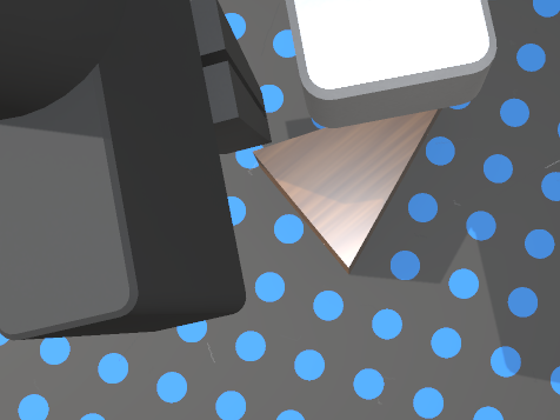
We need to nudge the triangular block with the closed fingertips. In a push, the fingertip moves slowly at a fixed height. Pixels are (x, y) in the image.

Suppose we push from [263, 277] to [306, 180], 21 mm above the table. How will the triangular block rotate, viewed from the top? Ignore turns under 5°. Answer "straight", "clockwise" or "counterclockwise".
clockwise
